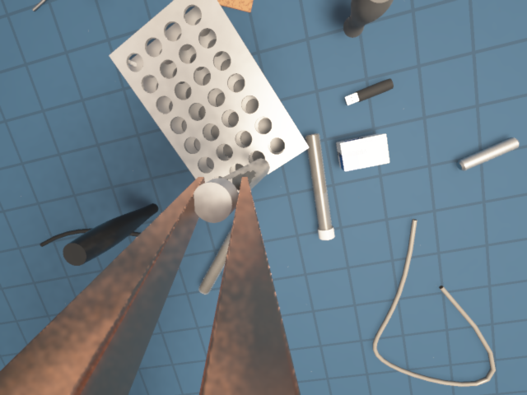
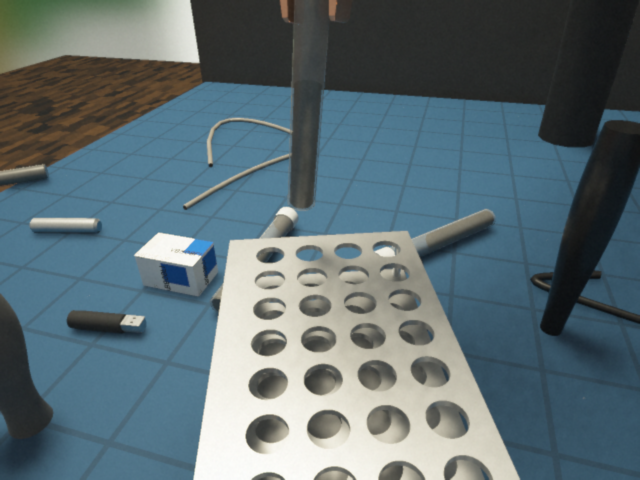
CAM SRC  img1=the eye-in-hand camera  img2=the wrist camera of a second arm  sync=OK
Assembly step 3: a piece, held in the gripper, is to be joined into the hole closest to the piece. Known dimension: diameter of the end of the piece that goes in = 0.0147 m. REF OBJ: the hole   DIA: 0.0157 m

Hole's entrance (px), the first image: (256, 159)
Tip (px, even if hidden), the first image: (261, 167)
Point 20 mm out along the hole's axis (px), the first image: (254, 161)
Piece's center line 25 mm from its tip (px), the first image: (255, 171)
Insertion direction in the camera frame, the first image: [0.08, -0.22, 0.97]
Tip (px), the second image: (301, 204)
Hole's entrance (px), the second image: (309, 252)
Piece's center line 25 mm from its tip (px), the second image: (303, 161)
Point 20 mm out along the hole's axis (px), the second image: (308, 222)
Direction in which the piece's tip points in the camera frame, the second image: [-0.07, 0.80, 0.59]
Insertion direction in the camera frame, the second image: [0.01, 0.83, 0.56]
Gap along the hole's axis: 27.1 mm
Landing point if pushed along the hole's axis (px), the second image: (302, 246)
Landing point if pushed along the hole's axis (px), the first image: (263, 163)

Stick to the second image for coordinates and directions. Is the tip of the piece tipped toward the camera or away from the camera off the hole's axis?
Away

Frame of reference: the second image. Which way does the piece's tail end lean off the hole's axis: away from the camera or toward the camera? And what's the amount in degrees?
2.7° toward

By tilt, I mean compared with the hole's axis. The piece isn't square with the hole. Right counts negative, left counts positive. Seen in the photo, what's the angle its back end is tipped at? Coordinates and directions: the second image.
-4.7°

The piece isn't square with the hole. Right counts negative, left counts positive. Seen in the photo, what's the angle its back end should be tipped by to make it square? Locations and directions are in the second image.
4.7°

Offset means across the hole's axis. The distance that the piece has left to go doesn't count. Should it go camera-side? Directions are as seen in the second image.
Yes.

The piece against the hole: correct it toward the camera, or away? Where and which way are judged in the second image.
toward the camera

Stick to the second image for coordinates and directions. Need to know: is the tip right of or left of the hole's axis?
Left
